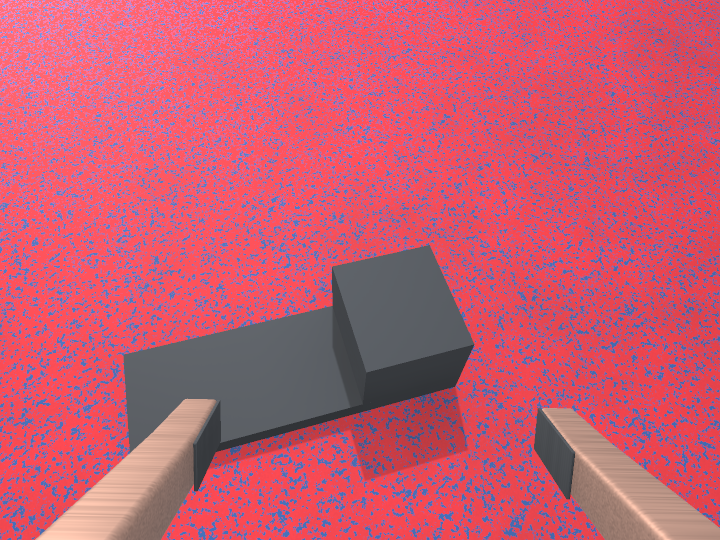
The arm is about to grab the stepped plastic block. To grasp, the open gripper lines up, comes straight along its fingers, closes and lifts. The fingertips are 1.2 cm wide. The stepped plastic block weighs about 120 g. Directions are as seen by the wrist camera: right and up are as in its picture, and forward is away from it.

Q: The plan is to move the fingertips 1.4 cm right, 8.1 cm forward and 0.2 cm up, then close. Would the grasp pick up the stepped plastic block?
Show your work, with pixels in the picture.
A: Open fingertips: [304, 361] and [507, 367]
Their height above the table: 2.5 cm
Way in: clear.
The fingers overlap it by 1.9 cm from their tips.
Width at the pads: 4.5 cm
Once gripped, the pads press on it about 10° from head-on.
Weight: about 120 g
Center of mass: [345, 346]
The pads can hold that.
Answer: Yes.

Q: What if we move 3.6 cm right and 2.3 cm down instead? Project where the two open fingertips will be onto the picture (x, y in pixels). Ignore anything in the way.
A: [358, 507] and [671, 513]
